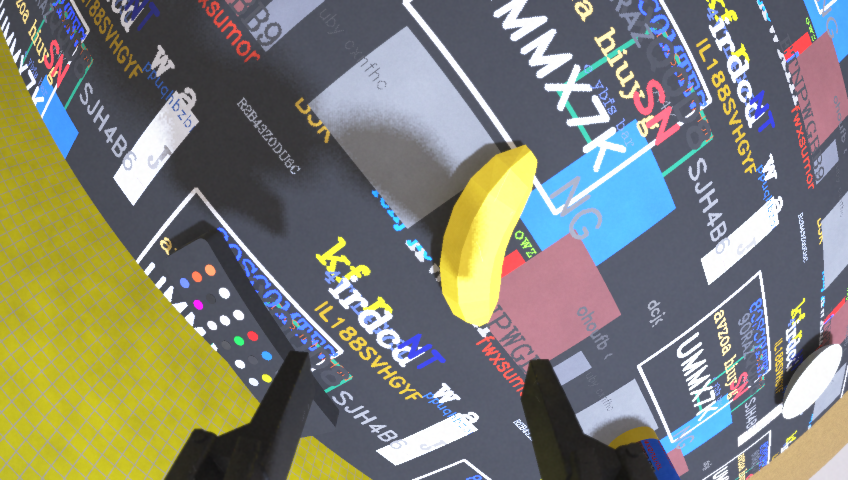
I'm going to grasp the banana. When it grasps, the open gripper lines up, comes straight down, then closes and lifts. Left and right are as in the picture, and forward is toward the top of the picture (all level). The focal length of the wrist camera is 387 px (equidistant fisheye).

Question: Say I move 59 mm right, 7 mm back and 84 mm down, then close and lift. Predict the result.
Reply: A finger hits the banana on the way in.
